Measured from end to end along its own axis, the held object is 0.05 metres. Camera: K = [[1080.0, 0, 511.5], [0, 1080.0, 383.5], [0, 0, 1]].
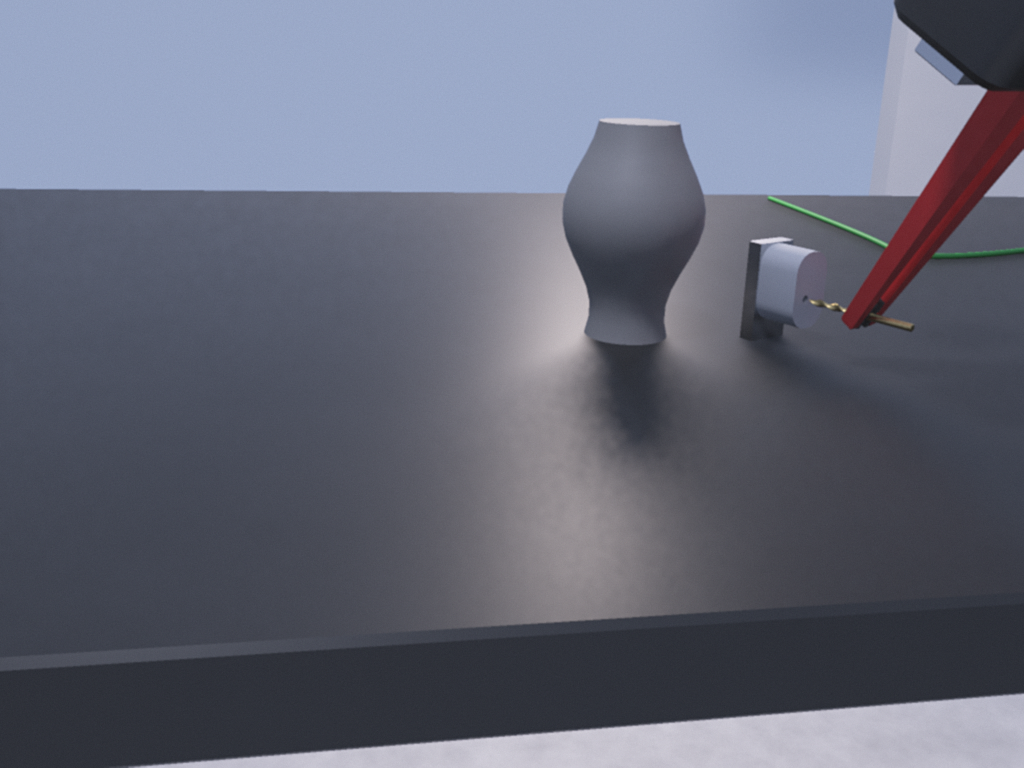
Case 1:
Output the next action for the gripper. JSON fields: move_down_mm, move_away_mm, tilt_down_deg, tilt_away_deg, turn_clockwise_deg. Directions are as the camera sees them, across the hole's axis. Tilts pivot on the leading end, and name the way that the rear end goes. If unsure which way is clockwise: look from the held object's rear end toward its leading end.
{"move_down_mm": 0.0, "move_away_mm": 0.0, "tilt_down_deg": 0, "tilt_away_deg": 0, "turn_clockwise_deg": 0}
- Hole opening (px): (805, 299)
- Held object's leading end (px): (811, 301)
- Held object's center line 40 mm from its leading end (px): (891, 322)
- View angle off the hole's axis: 52.8°
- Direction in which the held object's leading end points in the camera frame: [-0.58, -0.27, 0.77]
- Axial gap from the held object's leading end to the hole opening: 3.4 mm
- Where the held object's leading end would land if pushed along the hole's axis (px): (805, 299)
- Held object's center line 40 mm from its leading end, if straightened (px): (891, 322)
